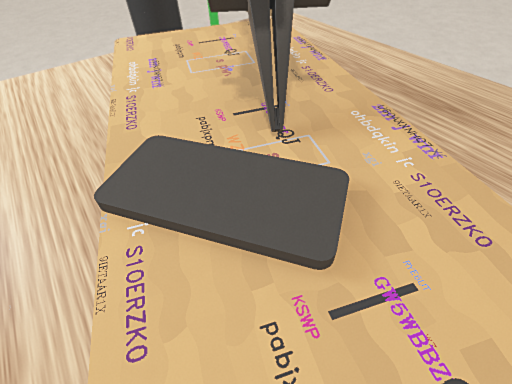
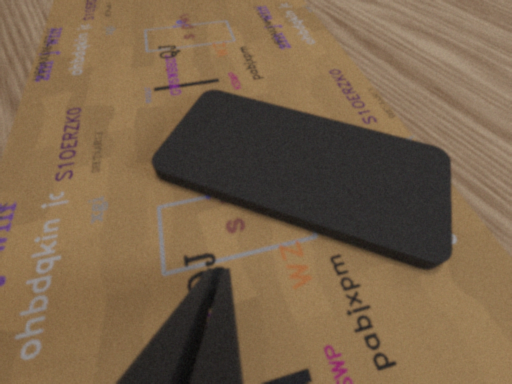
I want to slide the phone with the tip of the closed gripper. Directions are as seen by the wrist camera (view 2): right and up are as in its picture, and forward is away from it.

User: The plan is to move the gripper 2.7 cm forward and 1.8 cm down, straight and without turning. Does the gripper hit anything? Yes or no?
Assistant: Yes

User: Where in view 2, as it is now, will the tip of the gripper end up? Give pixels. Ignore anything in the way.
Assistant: (225, 294)

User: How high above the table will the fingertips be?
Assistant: -2.8 cm

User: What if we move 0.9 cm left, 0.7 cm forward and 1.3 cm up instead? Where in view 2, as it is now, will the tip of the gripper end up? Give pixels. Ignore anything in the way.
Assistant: (201, 240)

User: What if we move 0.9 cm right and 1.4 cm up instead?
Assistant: (241, 241)
